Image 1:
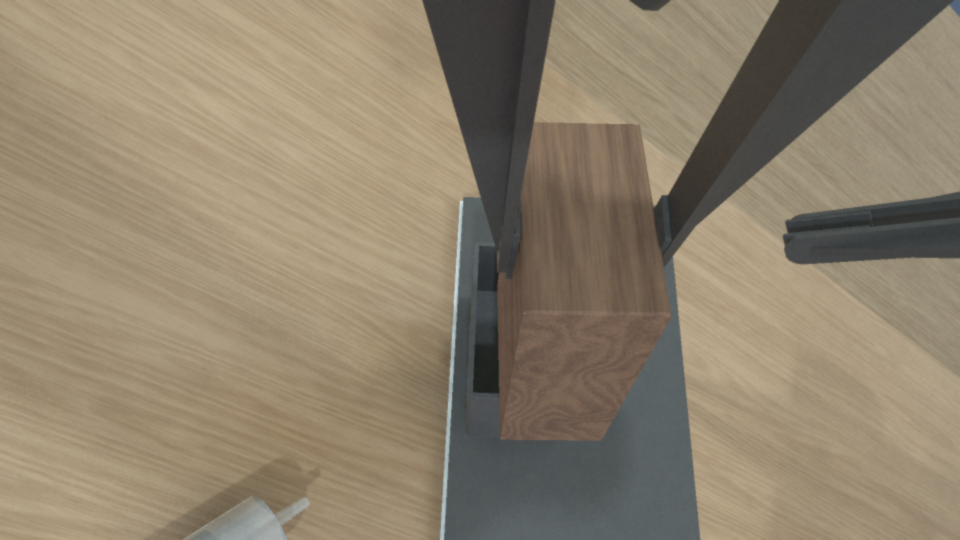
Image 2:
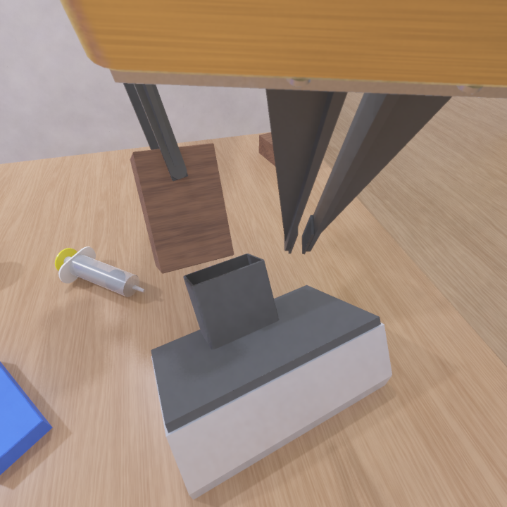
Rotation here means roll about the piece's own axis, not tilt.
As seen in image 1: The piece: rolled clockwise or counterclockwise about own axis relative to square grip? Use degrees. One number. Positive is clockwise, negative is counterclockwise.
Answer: -1
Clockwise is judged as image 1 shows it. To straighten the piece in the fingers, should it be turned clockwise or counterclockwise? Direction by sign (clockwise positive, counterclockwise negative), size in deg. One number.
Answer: 1
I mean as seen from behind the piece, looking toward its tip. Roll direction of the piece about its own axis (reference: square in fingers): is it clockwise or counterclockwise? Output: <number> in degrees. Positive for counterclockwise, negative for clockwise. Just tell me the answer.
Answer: 1
